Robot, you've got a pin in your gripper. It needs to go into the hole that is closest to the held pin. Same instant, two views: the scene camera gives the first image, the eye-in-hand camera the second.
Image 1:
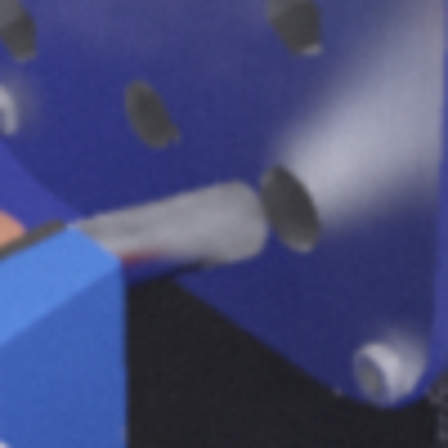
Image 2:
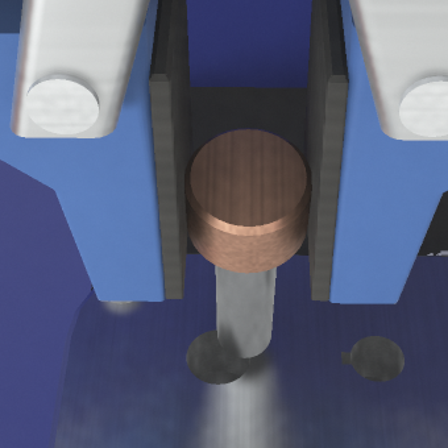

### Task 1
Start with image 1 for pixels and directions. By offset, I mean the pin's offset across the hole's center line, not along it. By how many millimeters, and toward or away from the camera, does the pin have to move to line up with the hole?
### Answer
2.8 mm toward the camera.
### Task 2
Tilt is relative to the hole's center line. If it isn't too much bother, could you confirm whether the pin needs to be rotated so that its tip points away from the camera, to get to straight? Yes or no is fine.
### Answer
No
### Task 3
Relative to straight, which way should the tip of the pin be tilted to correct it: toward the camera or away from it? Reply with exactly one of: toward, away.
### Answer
toward
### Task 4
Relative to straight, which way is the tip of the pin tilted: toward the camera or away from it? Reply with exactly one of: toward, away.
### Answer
away
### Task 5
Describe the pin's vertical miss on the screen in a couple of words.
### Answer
Too far up
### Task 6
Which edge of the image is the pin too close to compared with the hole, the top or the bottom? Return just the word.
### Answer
top
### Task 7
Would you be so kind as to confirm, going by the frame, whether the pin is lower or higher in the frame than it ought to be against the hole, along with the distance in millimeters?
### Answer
Higher, 0.8 mm
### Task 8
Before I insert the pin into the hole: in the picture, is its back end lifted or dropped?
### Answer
Lifted
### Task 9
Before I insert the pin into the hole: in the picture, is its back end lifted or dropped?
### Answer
Lifted
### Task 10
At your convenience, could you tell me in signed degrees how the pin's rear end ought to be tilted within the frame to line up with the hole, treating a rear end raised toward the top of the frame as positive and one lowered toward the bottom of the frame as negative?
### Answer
-8.1°
